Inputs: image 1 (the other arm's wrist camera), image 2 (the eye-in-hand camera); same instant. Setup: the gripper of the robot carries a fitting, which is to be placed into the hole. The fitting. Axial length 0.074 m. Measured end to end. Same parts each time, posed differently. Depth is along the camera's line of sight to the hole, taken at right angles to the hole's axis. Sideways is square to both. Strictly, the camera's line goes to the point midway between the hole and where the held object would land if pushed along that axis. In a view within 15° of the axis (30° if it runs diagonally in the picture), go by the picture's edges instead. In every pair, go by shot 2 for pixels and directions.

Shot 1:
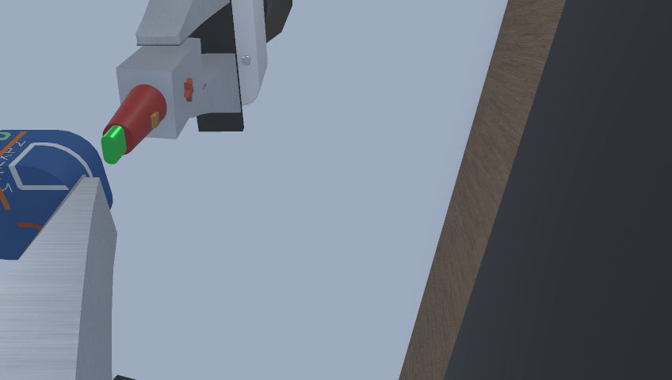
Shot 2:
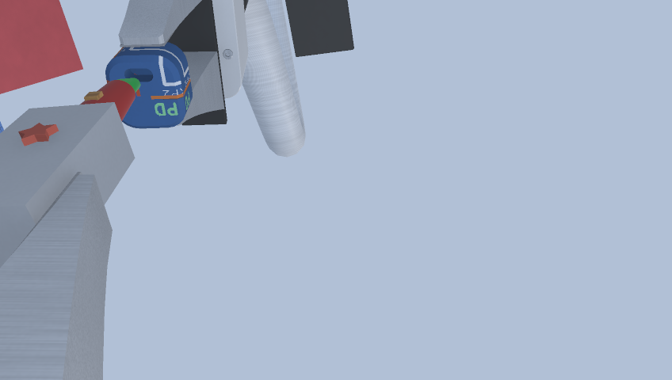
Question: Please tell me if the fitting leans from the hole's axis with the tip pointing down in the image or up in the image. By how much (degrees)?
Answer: 2° up
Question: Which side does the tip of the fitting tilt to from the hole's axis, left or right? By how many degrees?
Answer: 5° right
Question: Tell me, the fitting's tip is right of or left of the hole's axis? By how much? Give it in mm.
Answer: 0.1 mm left
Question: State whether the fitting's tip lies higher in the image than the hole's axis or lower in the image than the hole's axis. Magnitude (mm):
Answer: 1.5 mm higher
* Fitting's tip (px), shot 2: (128, 83)
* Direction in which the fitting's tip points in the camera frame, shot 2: [0.01, -0.57, 0.82]

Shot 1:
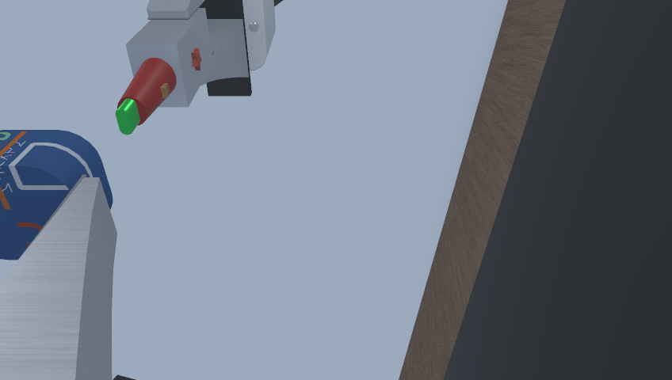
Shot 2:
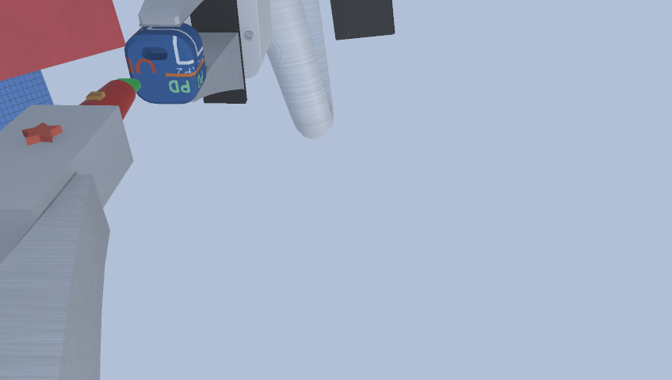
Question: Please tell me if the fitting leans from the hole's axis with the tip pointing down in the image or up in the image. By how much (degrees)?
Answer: 0°
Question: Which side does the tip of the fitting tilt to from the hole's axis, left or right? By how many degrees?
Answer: 0°
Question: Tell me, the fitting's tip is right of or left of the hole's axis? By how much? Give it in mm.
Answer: 0.0 mm
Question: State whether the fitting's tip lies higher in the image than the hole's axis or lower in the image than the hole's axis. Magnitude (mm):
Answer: 0.0 mm
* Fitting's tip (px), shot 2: (128, 83)
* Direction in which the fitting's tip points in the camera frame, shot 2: [0.01, -0.57, 0.82]

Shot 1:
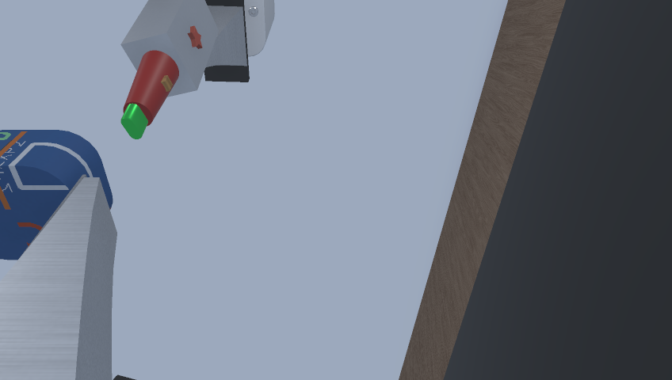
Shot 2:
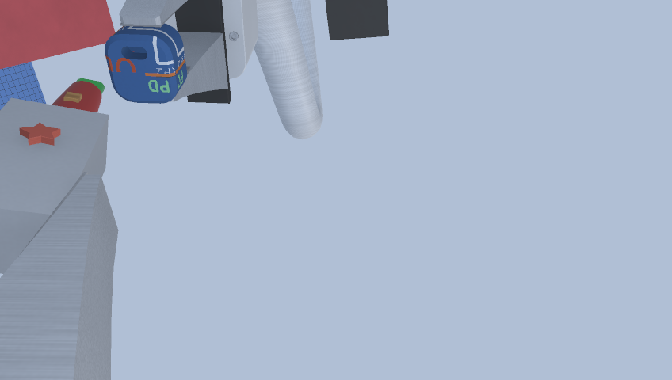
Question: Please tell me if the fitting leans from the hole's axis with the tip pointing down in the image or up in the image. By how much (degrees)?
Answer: 0°
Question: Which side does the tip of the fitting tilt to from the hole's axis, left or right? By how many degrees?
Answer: 10° left
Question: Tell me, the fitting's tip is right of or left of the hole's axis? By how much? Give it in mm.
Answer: 3.4 mm left
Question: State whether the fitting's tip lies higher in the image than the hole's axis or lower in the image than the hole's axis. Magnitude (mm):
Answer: 0.4 mm higher
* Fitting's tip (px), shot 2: (90, 84)
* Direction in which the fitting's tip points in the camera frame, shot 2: [-0.16, -0.56, 0.81]

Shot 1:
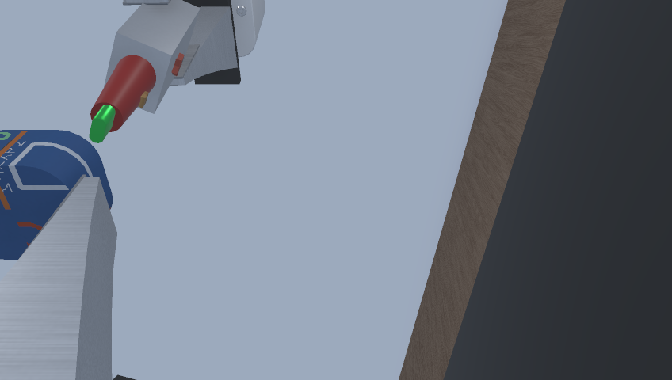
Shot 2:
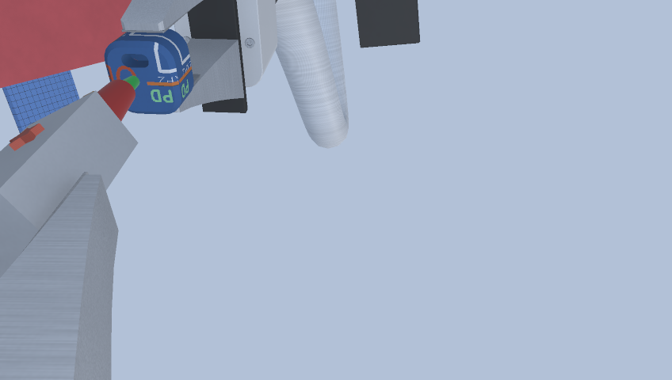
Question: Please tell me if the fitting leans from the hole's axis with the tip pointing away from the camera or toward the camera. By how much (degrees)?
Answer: 2° away
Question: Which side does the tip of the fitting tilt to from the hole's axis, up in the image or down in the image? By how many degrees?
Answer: 2° up
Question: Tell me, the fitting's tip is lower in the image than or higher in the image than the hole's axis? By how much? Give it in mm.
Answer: 3.5 mm lower
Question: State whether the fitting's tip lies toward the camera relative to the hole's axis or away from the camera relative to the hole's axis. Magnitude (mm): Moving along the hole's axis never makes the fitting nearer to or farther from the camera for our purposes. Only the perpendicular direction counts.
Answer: 1.7 mm toward
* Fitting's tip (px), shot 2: (128, 83)
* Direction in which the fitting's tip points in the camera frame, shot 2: [0.01, -0.57, 0.82]

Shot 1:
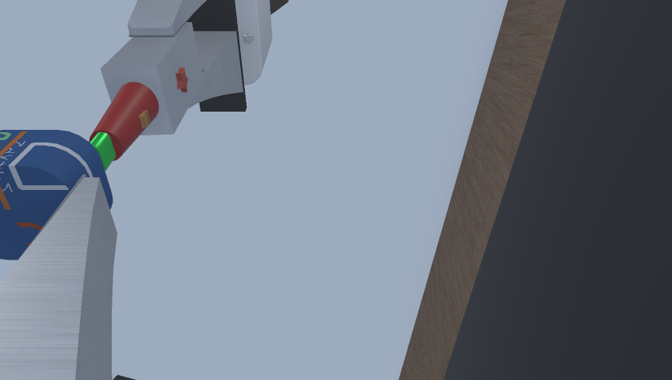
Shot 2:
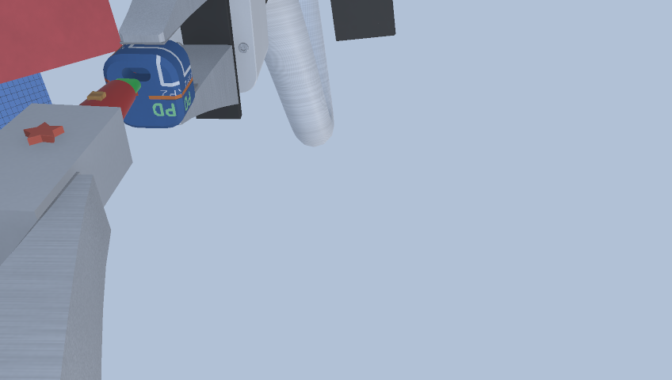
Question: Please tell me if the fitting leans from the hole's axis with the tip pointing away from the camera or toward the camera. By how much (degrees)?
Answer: 0°
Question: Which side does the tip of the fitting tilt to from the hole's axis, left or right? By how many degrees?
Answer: 0°
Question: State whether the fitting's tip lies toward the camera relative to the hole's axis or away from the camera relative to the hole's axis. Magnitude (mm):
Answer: 0.1 mm away
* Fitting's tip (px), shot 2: (128, 83)
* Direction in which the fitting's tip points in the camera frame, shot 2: [0.01, -0.57, 0.82]

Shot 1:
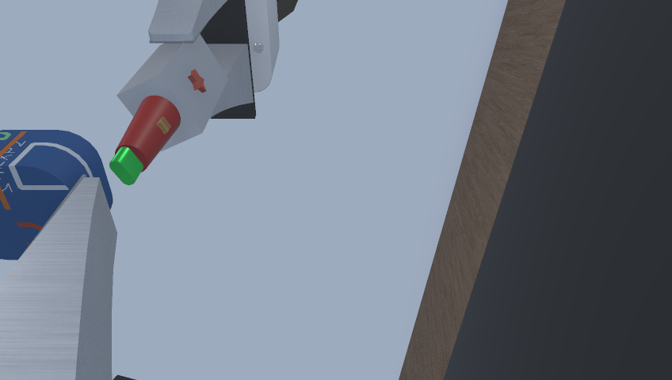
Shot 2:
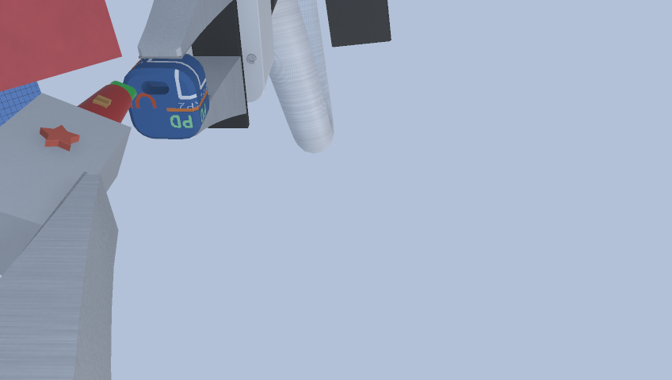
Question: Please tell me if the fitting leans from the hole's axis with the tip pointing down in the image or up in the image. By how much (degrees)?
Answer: 1° down
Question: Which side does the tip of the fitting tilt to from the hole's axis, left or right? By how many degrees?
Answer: 1° left
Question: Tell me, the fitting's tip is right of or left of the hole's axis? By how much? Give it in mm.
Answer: 5.8 mm left
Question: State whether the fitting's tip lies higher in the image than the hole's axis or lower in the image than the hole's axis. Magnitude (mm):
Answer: 3.8 mm higher
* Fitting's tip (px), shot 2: (124, 88)
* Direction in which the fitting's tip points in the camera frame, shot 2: [-0.02, -0.55, 0.84]
